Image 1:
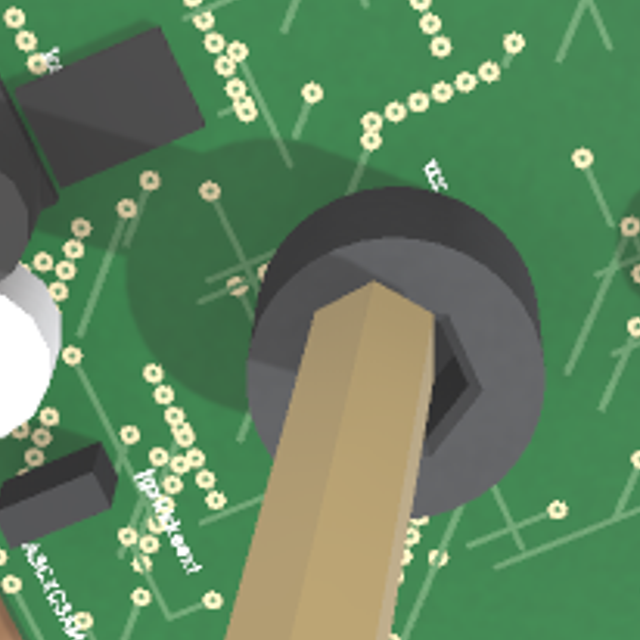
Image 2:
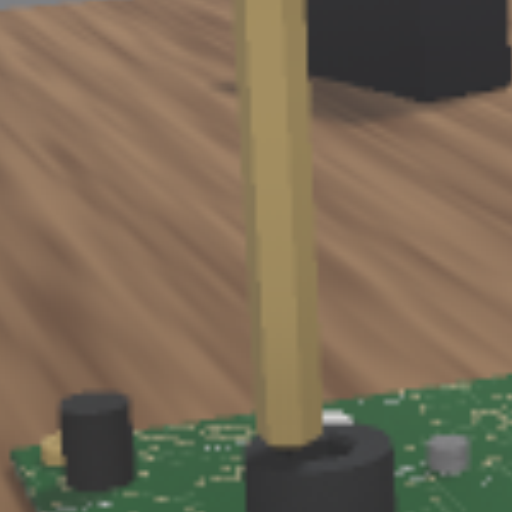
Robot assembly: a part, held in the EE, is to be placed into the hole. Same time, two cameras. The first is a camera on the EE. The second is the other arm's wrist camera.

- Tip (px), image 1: (375, 342)
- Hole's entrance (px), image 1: (395, 381)
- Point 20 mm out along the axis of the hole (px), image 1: (391, 547)
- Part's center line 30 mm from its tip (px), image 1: (312, 627)
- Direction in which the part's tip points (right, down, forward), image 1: [0.06, -0.39, 0.92]
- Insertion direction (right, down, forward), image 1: [0.00, -0.37, 0.93]
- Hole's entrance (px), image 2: (317, 446)
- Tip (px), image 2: (289, 436)
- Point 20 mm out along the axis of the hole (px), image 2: (303, 232)
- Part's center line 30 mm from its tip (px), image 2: (274, 112)
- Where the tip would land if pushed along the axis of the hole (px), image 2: (290, 450)
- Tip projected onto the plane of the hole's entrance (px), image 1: (375, 333)
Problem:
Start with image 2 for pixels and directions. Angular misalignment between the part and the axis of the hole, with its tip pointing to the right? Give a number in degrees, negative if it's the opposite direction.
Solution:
-1
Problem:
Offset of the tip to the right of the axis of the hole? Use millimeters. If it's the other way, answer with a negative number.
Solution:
-2.4
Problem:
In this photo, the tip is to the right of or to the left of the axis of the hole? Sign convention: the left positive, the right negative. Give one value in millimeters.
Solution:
2.4
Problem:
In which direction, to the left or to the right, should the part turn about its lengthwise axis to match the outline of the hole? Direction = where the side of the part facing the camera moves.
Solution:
Right
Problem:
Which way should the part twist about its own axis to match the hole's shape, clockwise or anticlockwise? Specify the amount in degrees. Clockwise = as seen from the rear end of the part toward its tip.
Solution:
Anticlockwise, 24 degrees
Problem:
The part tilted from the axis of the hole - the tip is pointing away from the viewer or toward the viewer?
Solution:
Away
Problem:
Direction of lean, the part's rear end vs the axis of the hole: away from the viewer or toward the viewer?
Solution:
Toward
